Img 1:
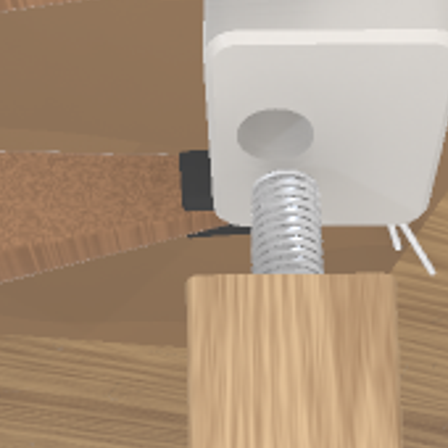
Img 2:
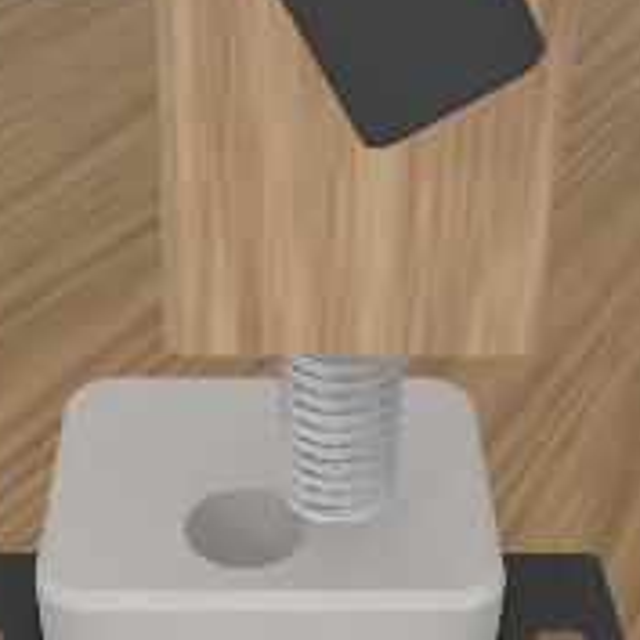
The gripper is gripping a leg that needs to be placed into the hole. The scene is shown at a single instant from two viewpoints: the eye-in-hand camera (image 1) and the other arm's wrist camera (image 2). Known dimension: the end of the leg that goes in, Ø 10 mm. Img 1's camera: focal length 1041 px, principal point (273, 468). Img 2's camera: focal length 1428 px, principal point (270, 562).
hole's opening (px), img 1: (275, 135)
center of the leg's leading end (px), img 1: (285, 189)
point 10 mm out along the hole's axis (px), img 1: (276, 196)
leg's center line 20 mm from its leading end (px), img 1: (288, 311)
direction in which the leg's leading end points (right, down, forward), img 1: [-0.02, -0.93, 0.38]
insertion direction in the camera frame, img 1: [-0.02, -0.93, 0.38]
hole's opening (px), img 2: (245, 527)
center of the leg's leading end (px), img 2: (337, 489)
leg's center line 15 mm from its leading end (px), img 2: (343, 341)
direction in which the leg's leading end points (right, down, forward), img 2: [0.00, 0.74, 0.67]
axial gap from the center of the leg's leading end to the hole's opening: 3.0 mm
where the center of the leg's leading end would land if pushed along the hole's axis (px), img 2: (336, 516)
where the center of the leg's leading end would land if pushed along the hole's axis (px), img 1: (284, 172)
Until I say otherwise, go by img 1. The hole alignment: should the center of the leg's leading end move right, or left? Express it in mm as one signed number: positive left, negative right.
1.2
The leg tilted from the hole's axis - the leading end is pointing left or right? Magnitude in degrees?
0 deg
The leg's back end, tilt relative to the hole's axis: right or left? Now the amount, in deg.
0 deg
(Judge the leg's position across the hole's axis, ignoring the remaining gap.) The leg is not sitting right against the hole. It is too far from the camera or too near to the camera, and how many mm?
Too far from the camera, by 7.9 mm.
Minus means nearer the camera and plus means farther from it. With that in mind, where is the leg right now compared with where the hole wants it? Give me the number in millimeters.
+7.9 mm
